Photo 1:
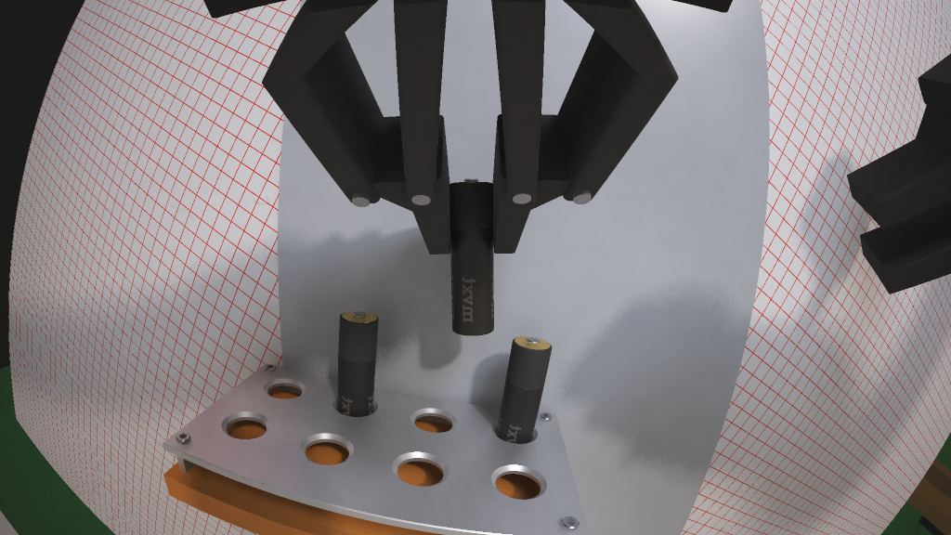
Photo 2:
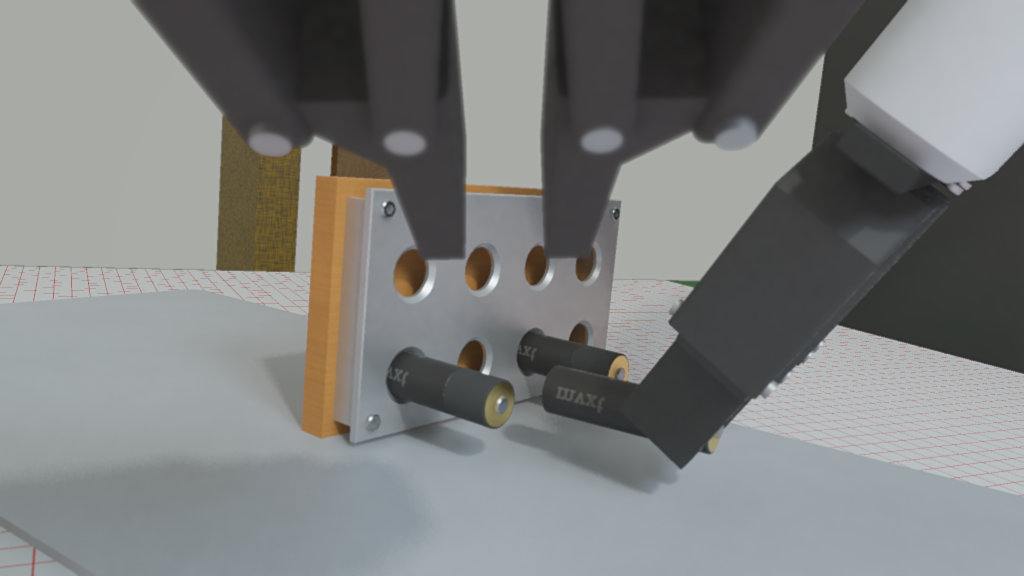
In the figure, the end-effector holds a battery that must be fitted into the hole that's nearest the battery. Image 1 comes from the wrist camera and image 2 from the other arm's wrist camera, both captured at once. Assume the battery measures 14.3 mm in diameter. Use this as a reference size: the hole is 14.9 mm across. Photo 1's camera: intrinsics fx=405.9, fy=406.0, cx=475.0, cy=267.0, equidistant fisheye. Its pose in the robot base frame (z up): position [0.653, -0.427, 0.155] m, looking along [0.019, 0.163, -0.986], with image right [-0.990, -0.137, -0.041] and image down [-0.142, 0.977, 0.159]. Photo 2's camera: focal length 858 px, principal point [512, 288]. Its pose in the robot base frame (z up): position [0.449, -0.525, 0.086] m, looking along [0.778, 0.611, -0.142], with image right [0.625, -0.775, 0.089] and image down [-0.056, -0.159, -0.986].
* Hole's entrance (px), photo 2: [475, 362]
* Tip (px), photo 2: [552, 388]
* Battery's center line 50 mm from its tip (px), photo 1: [471, 183]
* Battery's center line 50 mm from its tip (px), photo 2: [716, 428]
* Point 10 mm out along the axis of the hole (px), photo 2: [497, 369]
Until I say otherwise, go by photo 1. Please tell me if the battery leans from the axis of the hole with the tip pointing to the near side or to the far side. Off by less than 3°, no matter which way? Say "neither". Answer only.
neither
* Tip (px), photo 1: [473, 330]
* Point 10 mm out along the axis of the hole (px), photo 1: [436, 397]
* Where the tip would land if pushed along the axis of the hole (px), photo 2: [455, 360]
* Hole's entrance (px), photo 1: [433, 419]
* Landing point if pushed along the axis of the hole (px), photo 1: [459, 426]
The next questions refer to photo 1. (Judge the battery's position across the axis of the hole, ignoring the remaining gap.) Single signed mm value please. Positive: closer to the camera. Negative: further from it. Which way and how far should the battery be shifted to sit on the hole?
-2
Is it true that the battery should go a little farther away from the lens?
Yes
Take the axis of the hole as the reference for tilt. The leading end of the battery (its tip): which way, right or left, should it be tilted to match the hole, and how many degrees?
Left, 9°
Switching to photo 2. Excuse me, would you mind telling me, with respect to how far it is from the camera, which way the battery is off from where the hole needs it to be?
Too near the camera
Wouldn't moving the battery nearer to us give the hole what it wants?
No
